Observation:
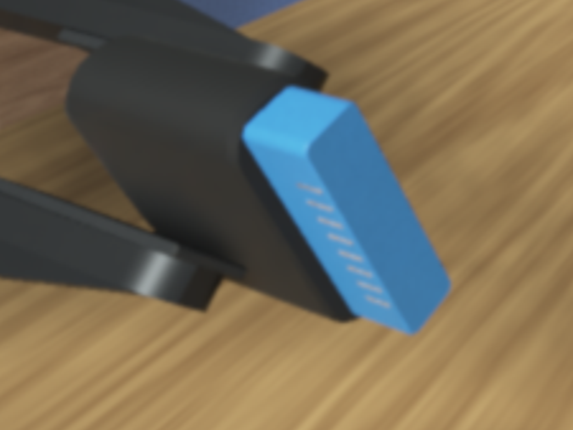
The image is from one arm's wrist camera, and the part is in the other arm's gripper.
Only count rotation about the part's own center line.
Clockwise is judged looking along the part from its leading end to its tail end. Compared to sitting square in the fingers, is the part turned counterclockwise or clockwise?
clockwise
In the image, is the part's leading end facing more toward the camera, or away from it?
toward
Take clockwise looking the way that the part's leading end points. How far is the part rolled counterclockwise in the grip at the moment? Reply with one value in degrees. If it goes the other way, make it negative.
25
